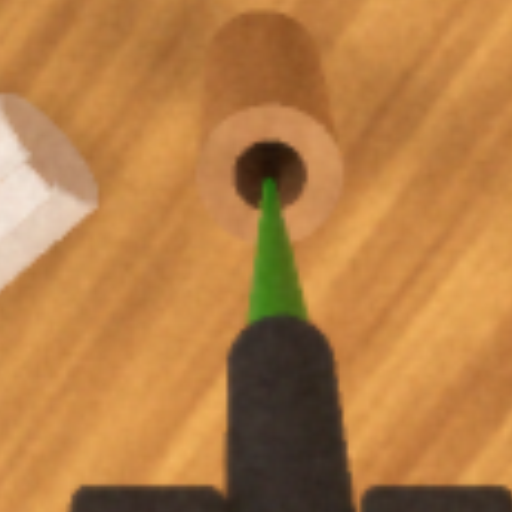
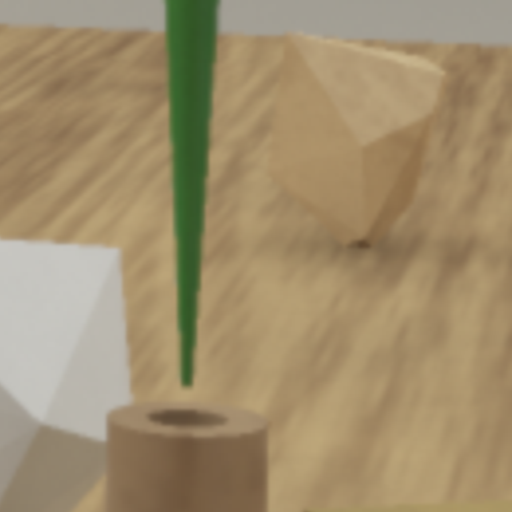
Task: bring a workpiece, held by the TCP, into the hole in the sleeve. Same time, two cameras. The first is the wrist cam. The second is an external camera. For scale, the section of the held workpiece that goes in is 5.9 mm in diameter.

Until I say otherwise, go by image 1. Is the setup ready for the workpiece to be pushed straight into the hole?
Yes. It's lined up and straight, so push it straight in.
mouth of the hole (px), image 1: (269, 175)
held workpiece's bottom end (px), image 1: (269, 184)
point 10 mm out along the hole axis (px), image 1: (271, 207)
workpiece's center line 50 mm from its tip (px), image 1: (283, 401)
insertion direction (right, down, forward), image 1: [0.00, -0.18, 0.98]
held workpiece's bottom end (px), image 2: (186, 387)
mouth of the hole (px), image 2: (187, 418)
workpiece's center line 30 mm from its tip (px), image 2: (191, 66)
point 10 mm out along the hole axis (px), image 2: (188, 311)
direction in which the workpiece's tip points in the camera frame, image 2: [-0.01, 1.00, 0.00]
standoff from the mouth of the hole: 3 mm
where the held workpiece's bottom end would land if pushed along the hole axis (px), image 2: (186, 418)
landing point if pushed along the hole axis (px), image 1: (268, 175)
